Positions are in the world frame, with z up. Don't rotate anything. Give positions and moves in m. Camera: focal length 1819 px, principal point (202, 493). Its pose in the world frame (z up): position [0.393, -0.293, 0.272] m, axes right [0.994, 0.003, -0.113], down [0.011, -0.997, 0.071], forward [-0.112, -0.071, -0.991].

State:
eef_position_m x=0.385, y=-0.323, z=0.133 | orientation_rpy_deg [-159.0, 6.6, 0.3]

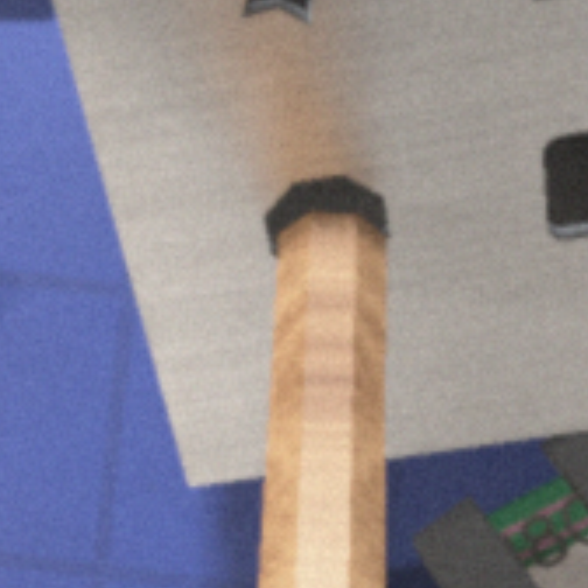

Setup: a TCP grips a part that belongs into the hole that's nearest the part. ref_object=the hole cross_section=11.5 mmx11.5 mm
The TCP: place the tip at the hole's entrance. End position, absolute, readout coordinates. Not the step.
x=0.385, y=-0.321, z=0.134
